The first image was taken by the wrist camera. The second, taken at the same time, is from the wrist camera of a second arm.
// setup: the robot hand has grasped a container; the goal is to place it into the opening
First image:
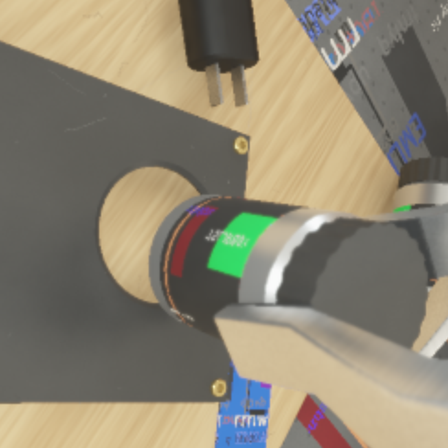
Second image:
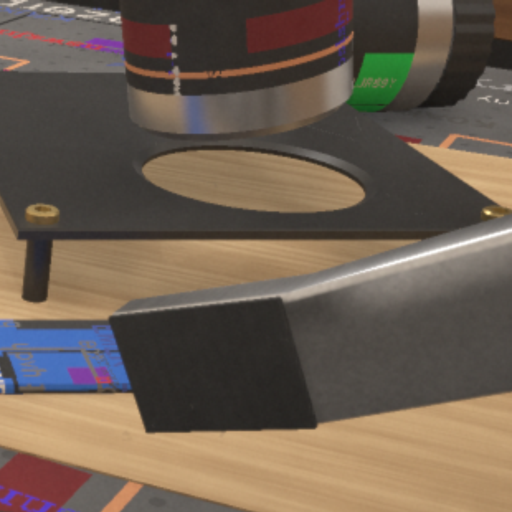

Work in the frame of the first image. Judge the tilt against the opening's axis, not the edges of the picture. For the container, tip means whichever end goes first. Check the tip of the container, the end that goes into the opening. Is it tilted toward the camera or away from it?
Away from it

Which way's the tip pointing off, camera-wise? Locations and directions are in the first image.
Away from the camera.

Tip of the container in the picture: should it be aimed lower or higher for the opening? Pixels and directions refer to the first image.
lower
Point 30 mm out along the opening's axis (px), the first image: (217, 228)
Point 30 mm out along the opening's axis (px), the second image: (278, 26)
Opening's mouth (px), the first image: (163, 235)
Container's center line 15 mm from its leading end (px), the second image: (235, 34)

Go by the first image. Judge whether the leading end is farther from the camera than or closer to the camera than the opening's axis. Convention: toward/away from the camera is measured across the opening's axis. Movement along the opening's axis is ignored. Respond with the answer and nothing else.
Farther

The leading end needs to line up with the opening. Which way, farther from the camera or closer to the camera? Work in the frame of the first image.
Closer
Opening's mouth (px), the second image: (253, 172)
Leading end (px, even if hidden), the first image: (204, 260)
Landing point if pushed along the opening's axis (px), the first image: (178, 261)
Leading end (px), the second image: (239, 110)
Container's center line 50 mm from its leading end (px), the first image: (305, 289)
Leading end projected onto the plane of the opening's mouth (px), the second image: (227, 183)

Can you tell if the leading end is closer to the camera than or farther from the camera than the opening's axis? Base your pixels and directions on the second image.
Closer

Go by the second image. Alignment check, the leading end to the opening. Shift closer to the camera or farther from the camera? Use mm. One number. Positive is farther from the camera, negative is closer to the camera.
+10

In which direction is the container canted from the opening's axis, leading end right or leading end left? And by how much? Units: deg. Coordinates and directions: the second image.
Right, 12 degrees
